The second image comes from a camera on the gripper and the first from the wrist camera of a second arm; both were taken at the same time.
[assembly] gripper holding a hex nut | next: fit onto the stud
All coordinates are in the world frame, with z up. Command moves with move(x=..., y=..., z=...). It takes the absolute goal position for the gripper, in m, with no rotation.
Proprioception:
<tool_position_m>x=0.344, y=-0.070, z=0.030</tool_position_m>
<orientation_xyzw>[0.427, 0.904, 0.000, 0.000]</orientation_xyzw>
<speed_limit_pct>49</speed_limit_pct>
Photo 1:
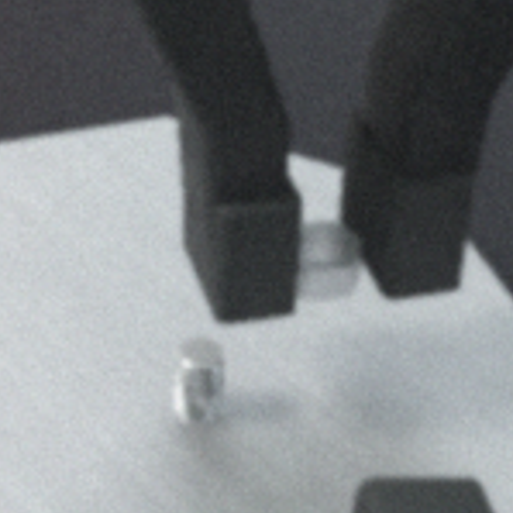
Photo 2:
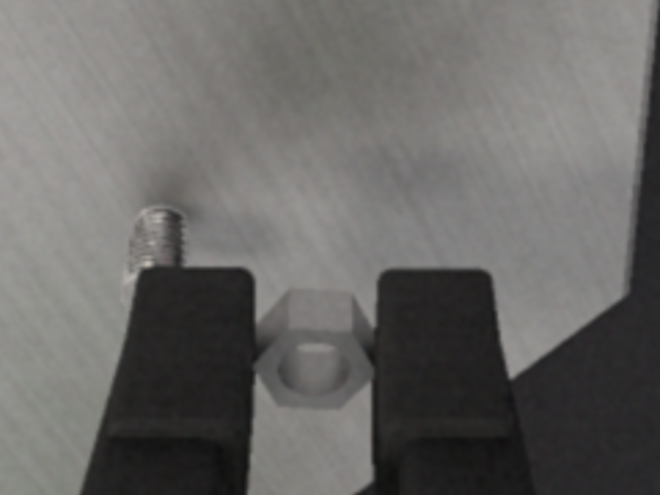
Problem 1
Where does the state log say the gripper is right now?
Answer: x=0.344, y=-0.070, z=0.030

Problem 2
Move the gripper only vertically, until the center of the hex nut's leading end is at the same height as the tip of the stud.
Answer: move(x=0.344, y=-0.070, z=0.023)

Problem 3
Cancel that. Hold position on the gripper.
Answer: move(x=0.344, y=-0.070, z=0.030)
